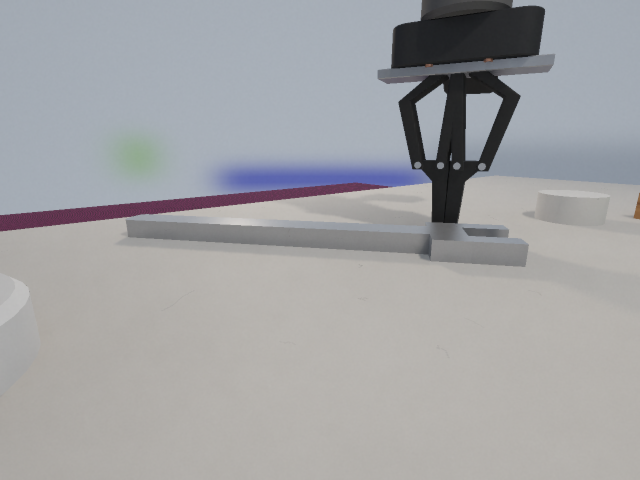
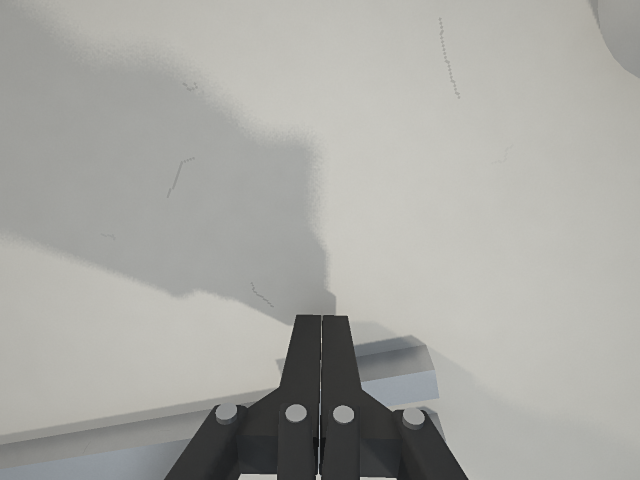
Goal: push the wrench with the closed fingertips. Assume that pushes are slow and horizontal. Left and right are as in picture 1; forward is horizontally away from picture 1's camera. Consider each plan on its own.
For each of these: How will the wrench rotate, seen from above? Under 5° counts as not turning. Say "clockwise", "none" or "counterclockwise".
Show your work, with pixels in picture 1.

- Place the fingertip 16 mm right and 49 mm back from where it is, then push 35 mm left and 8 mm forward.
Center of mass: (321, 234)
Path: (500, 241) to (434, 238)
The line of the push goes through the center of mass.
That leaves almost no lever to turn it.
Answer: none

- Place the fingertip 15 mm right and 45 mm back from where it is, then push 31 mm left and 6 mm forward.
Center of mass: (321, 234)
Path: (495, 241) to (439, 238)
Looking along the push, its line passes 1 mm right of the center of mass.
That leaves almost no lever to turn it.
Answer: none

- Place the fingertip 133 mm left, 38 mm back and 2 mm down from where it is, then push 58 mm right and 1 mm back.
Center of mass: (321, 234)
Path: (247, 241) to (343, 241)
Looking along the push, its line passes 14 mm right of the center of mass.
The fingertip meets that side 80° from head-on, so it slides along it, and the force ends up near the center of mass.
Answer: none

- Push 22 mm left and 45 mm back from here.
Center of mass: (321, 234)
Path: (444, 224) to (433, 240)
Looking along the push, its line passes 68 mm left of the center of mass.
Pushing on the left turns it clockwise.
Answer: clockwise

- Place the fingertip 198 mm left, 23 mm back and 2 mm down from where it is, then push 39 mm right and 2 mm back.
Center of mass: (321, 234)
Path: (152, 234) to (212, 235)
Looking along the push, its line passes 3 mm right of the center of mass.
That leaves almost no lever to turn it.
Answer: none

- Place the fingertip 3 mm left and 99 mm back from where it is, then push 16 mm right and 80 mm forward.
Center of mass: (321, 234)
Path: (512, 272) to (474, 230)
Looking along the push, its line passes 98 mm right of the center of mass.
Pushing on the right turns it counterclockwise.
Answer: counterclockwise

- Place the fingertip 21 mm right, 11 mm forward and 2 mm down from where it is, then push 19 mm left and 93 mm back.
Center of mass: (321, 234)
Path: (467, 223) to (504, 265)
Looking along the push, its line passes 99 mm left of the center of mass.
Pushing on the left turns it clockwise.
Answer: clockwise

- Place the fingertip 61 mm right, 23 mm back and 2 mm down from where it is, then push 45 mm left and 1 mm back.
Center of mass: (321, 234)
Path: (550, 234) to (481, 234)
The line of the push goes through the center of mass.
That leaves almost no lever to turn it.
Answer: none
